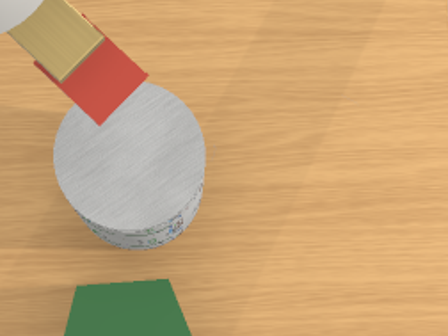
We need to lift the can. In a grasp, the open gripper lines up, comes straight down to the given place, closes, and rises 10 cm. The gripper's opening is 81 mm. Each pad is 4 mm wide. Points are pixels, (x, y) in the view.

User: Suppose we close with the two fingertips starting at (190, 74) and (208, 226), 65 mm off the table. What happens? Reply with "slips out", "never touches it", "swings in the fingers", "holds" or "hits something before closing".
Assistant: slips out
